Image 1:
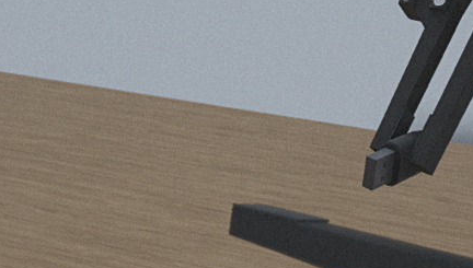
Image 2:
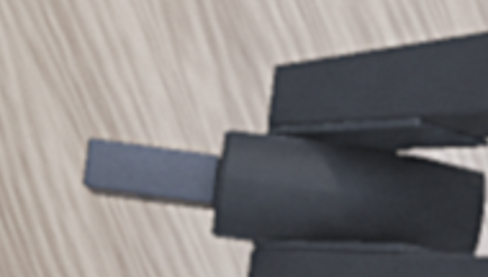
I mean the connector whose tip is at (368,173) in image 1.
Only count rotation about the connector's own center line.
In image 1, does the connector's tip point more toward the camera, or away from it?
toward
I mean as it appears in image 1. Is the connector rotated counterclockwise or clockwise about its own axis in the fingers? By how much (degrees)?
clockwise, 2.7 degrees
